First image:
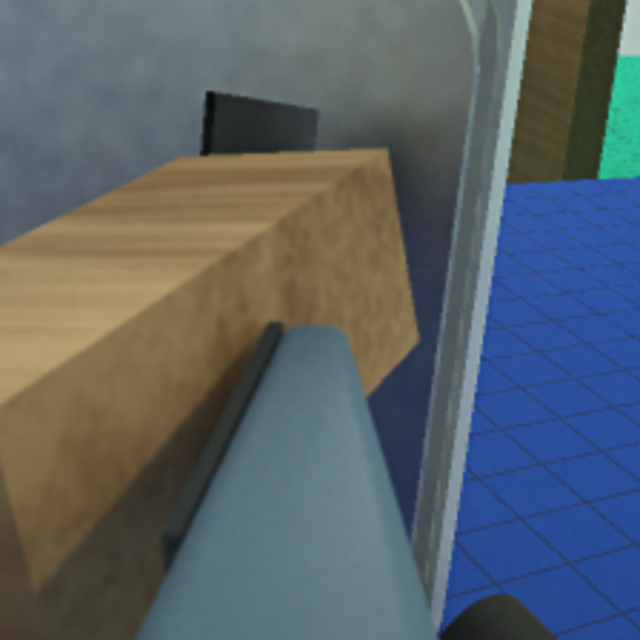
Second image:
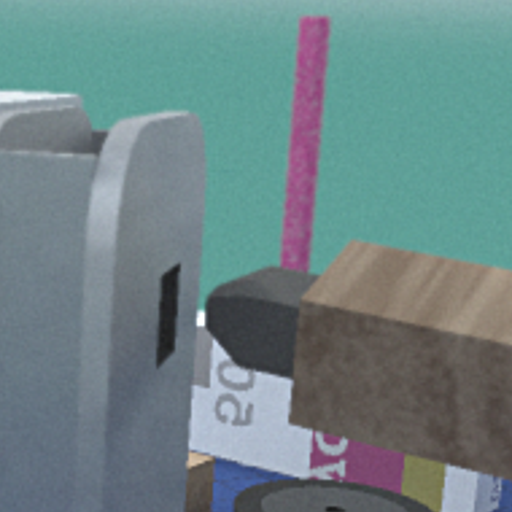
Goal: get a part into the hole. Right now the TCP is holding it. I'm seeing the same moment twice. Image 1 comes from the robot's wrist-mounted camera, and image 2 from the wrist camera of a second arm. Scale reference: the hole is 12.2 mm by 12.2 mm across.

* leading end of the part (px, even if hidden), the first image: (374, 193)
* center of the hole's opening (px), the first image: (256, 155)
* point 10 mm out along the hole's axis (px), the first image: (222, 180)
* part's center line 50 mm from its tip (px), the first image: (41, 433)
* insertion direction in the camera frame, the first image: [0.10, -0.22, 0.97]
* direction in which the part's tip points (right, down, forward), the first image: [0.30, -0.27, 0.92]
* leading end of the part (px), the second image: (211, 305)
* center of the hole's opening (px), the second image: (168, 315)
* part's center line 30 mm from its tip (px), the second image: (426, 353)
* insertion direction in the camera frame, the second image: [-0.96, -0.11, 0.26]
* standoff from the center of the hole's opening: 3.2 mm
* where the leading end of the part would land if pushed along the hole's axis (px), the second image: (188, 303)
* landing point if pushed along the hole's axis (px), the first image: (382, 185)
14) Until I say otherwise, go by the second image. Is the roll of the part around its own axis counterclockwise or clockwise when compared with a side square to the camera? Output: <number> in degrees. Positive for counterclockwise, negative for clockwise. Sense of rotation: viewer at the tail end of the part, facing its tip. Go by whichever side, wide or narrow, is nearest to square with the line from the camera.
27.6
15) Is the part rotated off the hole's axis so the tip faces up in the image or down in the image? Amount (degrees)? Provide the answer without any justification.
up, 7.1°
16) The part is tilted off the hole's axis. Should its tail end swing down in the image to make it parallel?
no
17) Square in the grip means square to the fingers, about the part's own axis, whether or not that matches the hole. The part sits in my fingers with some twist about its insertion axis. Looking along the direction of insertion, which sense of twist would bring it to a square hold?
Clockwise
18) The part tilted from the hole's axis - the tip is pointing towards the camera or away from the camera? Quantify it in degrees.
away, 9.7°
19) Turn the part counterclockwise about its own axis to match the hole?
no
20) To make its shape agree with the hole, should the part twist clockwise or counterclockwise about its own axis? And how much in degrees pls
clockwise, 15.3°
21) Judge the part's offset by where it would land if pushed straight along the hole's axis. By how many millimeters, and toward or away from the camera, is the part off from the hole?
13.5 mm away from the camera.
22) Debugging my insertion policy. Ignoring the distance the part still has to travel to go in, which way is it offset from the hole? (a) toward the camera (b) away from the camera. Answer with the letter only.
b
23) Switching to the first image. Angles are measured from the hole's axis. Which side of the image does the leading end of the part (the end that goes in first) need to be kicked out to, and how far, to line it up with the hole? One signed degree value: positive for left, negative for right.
11.4°
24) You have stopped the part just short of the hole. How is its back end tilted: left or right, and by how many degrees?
Left, 11.4°
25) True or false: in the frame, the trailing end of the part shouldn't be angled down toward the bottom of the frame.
True
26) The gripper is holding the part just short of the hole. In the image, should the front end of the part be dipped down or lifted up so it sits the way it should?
down
